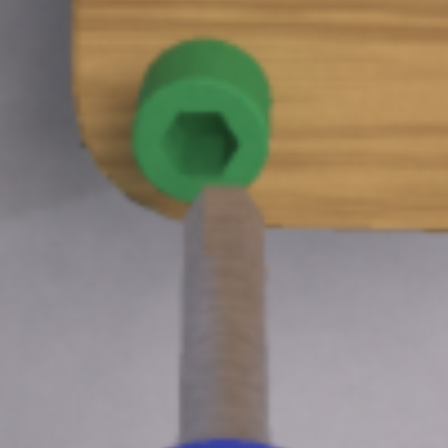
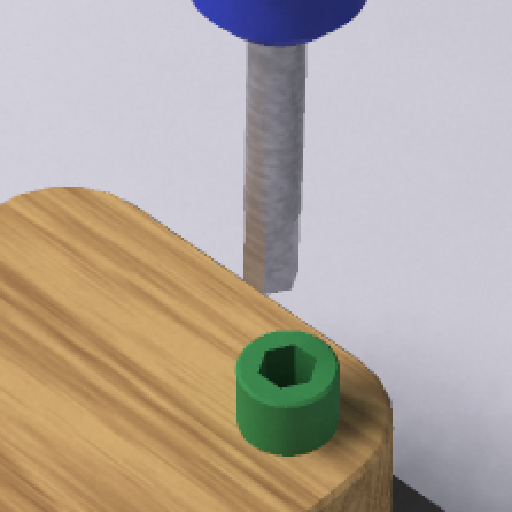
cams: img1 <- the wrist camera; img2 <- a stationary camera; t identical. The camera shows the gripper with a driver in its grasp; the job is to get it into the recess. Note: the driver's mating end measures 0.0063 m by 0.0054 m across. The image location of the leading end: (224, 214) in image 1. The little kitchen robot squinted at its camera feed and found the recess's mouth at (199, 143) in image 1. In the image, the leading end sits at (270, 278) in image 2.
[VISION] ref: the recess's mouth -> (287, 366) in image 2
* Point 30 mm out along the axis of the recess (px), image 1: (175, 331)
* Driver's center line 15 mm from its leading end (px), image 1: (224, 328)
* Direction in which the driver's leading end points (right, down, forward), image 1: [0.00, -0.35, 0.94]
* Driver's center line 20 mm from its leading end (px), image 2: (274, 135)
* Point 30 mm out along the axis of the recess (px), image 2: (286, 174)
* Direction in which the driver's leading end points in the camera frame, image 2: [-0.04, 0.78, 0.63]
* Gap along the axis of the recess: 12 mm
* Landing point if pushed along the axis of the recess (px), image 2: (271, 354)
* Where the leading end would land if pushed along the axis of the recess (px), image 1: (231, 145)
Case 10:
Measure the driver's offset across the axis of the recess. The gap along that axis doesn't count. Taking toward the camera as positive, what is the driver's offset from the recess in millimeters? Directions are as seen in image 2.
-2 mm
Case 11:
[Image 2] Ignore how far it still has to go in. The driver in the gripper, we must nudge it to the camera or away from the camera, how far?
To the camera, 2 mm.
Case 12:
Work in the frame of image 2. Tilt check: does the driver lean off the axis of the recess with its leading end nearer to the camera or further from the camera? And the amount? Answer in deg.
6° nearer
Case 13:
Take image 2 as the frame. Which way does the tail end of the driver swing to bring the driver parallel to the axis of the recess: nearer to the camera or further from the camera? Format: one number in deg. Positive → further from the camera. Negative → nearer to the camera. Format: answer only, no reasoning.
-6
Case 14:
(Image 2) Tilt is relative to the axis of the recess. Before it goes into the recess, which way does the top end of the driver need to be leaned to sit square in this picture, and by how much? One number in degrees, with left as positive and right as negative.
2°
